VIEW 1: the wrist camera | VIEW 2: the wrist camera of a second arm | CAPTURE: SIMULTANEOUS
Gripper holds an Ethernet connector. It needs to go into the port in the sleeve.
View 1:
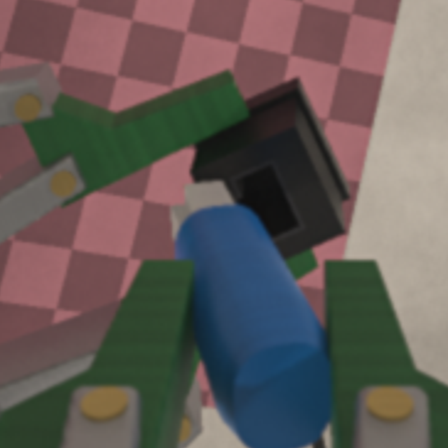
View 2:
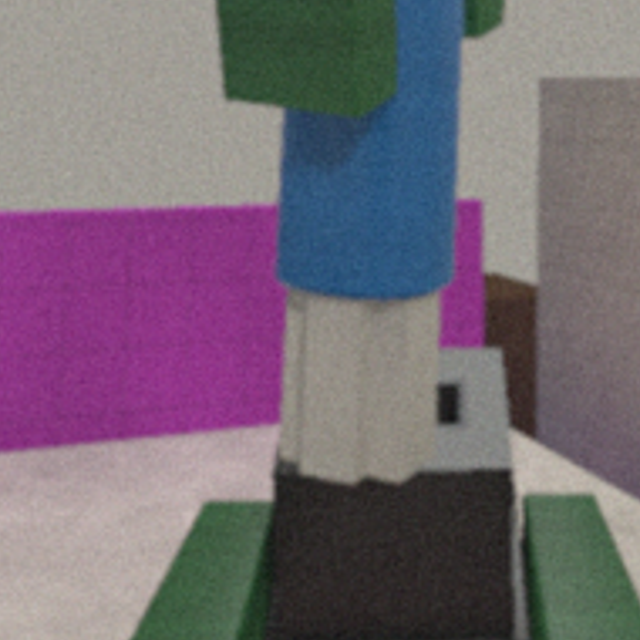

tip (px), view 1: [203, 215]
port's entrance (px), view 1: [267, 203]
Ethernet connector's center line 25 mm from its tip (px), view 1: [231, 279]
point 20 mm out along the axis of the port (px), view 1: [264, 259]
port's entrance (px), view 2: [396, 405]
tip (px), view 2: [357, 460]
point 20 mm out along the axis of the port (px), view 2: [391, 206]
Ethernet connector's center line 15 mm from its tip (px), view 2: [364, 282]
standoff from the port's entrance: 1.4 mm
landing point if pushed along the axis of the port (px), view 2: [357, 475]
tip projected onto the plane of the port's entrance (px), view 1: [204, 212]
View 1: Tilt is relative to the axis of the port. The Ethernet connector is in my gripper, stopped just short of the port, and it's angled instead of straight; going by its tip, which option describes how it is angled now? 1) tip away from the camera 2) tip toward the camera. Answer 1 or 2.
1
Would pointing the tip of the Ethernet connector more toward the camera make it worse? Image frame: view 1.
No
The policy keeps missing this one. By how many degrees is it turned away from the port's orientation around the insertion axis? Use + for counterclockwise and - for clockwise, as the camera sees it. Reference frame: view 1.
-24°
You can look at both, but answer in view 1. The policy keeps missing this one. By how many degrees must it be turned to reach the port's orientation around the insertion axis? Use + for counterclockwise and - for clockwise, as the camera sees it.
24°
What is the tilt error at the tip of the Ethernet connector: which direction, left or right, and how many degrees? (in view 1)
Left, 14°
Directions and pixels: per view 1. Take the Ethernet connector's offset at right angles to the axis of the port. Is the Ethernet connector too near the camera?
No
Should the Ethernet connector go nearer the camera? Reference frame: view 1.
Yes
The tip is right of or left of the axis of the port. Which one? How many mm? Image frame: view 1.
10.7 mm left
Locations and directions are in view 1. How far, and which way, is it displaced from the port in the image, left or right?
10.7 mm left
